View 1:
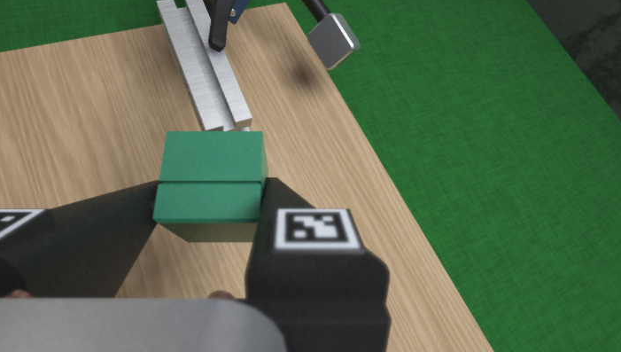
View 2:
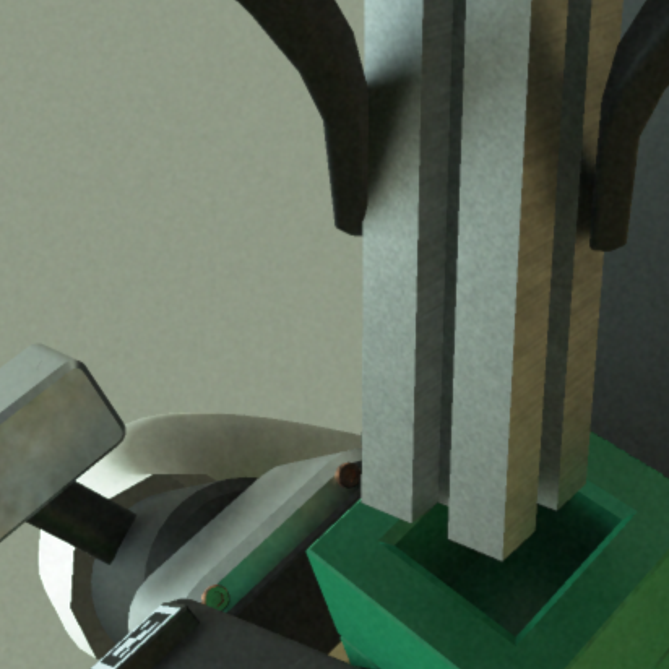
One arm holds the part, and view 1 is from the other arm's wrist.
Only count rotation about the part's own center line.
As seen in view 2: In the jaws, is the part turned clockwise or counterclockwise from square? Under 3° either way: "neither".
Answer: clockwise
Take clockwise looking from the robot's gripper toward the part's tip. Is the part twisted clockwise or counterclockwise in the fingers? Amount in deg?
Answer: 28° clockwise
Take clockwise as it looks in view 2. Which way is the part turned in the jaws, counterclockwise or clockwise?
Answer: clockwise
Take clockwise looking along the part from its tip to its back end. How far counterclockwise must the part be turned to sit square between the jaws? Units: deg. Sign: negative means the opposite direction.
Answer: -28
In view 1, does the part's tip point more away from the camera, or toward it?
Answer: toward
